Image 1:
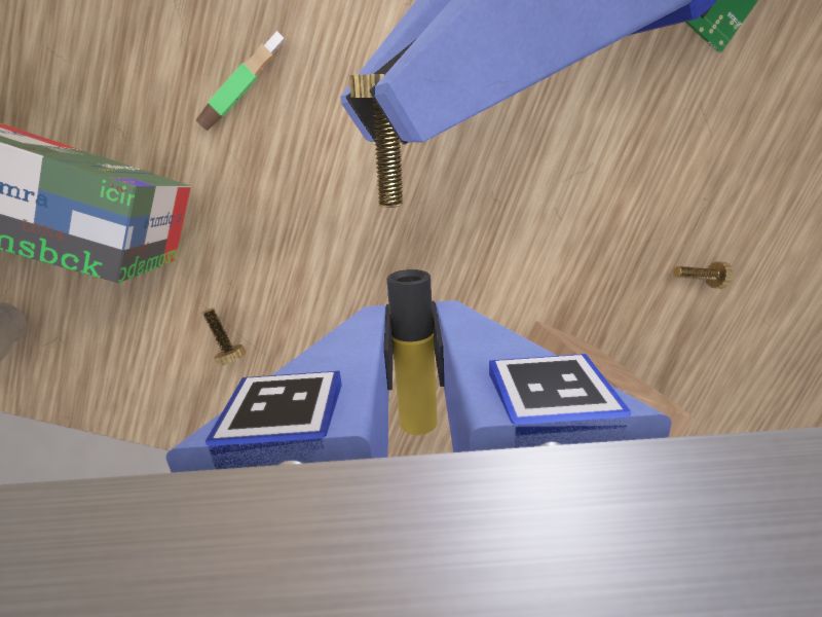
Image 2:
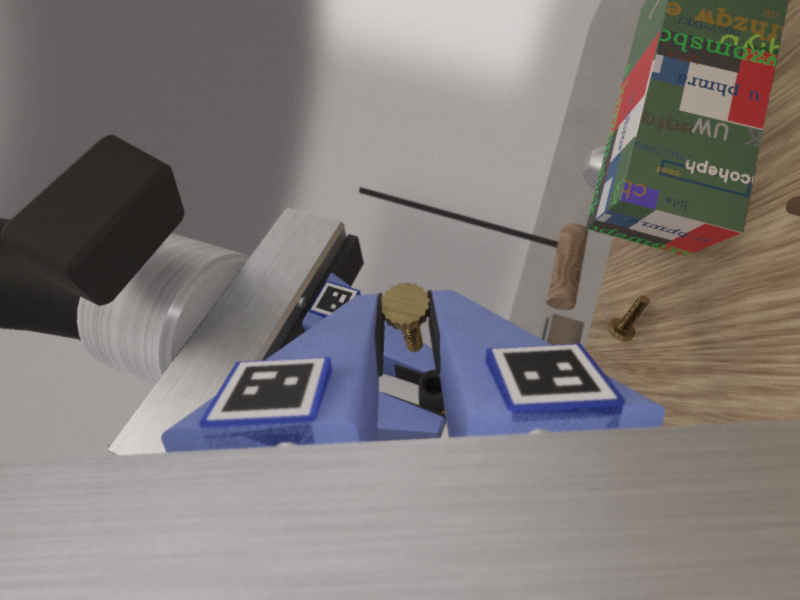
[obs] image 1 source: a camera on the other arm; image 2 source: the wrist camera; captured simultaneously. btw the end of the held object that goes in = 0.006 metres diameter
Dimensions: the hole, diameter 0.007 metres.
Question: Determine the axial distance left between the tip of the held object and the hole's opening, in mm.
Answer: 20.7 mm
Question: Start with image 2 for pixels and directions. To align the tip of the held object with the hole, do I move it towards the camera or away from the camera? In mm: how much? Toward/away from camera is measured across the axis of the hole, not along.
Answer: Towards, 5.6 mm
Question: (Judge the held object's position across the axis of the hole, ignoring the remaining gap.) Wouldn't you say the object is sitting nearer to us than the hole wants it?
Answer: No
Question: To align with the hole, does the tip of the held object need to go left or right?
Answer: Right
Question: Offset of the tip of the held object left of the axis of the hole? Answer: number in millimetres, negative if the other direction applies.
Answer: +7.4
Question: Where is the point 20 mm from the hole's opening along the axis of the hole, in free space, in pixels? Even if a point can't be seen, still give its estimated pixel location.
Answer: x=436, y=361
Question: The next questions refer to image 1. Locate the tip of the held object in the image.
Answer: x=390, y=204
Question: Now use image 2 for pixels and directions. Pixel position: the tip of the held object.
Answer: x=414, y=344
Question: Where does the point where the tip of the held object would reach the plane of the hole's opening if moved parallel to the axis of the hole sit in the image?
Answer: x=415, y=369
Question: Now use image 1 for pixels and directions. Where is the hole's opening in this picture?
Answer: x=408, y=275
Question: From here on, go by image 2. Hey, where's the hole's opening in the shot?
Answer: x=434, y=384
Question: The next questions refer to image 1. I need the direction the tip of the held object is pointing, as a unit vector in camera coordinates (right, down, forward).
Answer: [0.02, 0.88, 0.47]
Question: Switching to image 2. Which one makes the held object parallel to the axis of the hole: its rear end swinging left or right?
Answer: Right
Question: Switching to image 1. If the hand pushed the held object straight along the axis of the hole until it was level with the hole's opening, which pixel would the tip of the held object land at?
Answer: x=397, y=287
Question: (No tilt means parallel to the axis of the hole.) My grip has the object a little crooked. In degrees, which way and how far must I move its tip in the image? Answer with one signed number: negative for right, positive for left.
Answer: -2°
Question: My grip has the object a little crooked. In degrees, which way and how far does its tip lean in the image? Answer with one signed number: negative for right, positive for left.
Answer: 2°
